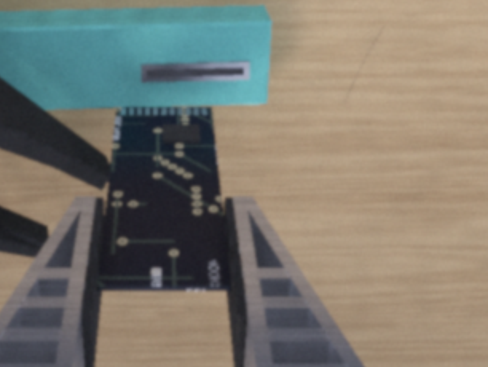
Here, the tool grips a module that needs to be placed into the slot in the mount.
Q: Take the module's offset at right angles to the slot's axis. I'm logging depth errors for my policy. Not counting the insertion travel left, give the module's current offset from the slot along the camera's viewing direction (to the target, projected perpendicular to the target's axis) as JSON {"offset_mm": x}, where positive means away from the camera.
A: {"offset_mm": 7.7}
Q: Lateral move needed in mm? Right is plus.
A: 8.9 mm
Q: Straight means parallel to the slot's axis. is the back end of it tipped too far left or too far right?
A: left
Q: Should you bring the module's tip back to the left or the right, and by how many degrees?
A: The left, 3°
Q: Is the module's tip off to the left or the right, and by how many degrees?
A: The right, 3°
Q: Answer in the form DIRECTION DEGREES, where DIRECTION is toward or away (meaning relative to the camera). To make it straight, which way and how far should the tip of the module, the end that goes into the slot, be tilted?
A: away 3
